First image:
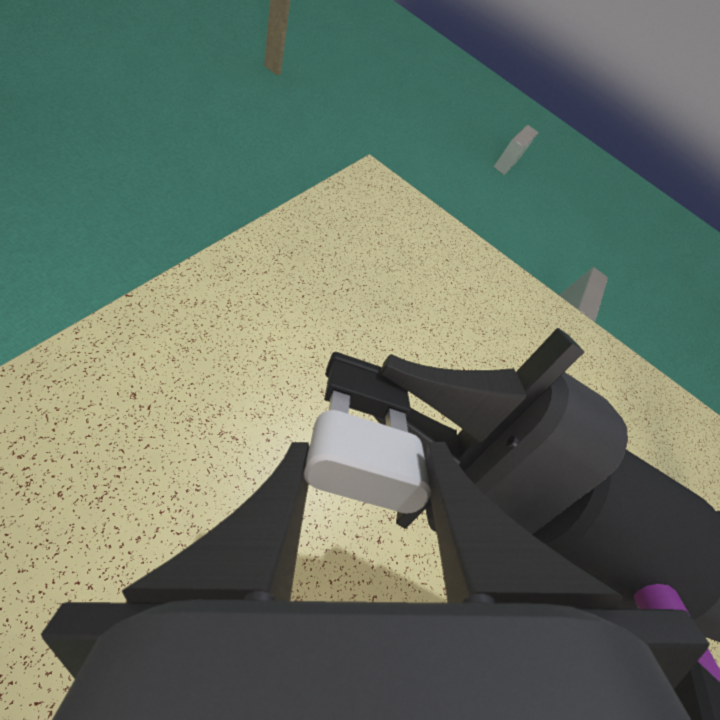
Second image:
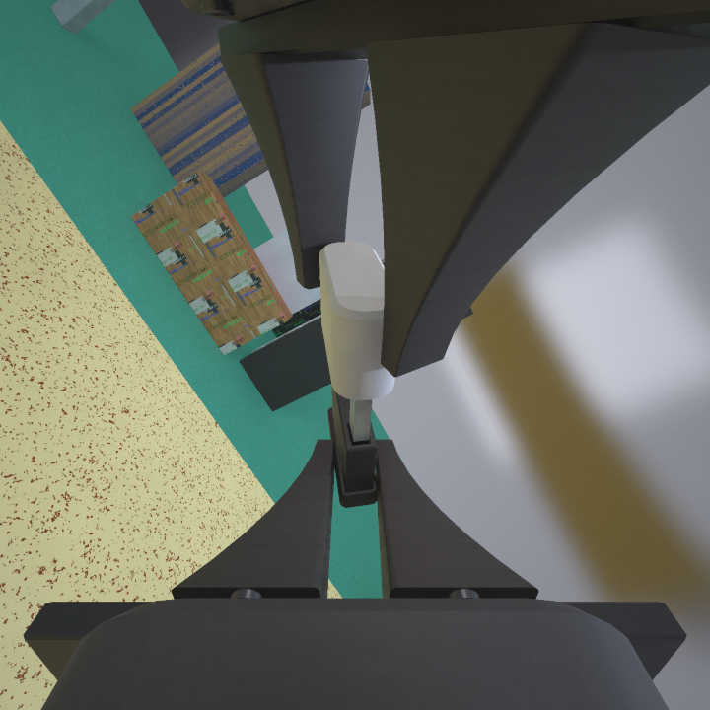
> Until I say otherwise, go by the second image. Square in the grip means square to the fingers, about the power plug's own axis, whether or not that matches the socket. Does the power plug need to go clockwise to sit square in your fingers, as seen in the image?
No
